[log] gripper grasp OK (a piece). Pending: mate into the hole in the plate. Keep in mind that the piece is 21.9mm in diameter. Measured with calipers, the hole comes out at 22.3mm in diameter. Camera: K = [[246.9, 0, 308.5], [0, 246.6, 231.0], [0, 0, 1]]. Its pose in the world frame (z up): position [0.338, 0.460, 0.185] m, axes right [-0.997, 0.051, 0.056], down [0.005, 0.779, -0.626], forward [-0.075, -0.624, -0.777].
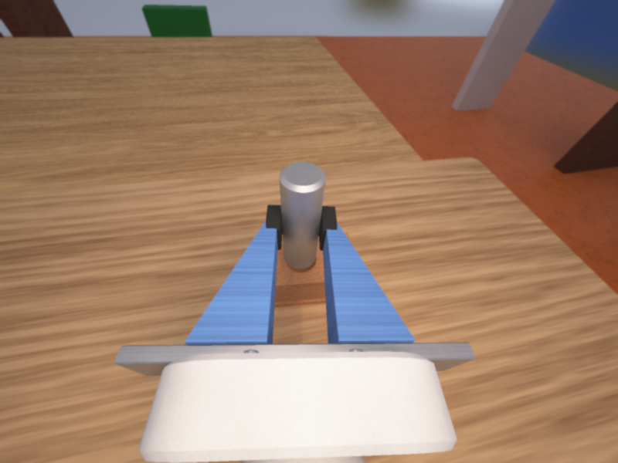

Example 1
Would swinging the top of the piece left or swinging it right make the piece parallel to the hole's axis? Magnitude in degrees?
0°
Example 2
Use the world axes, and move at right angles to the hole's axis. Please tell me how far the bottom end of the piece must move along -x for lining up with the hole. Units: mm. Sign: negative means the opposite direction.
1
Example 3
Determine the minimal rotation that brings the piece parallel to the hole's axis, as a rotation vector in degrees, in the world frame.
[0, 0, 0]
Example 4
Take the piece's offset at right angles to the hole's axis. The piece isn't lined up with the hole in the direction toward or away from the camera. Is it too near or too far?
Too near
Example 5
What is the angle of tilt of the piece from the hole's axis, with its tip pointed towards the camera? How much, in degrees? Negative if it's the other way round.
0
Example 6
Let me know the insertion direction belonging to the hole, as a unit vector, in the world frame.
[0.00, 0.00, -1.00]
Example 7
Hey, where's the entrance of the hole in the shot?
(300, 258)
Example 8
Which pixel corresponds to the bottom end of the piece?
(299, 256)
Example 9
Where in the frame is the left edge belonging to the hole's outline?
(285, 257)
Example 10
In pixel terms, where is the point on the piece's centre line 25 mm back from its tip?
(300, 233)
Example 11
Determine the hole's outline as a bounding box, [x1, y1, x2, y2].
[285, 245, 316, 272]
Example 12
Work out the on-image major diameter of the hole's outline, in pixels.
31
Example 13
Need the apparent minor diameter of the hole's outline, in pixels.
26
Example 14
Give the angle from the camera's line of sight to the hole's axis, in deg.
33
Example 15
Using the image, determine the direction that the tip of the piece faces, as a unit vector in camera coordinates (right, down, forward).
[-0.05, 0.63, 0.78]
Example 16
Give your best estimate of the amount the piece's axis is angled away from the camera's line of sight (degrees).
33
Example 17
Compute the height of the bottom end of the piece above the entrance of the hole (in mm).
7
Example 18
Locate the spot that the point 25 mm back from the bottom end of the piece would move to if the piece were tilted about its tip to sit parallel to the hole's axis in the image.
(301, 233)
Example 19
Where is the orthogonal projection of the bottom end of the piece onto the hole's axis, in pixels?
(301, 253)
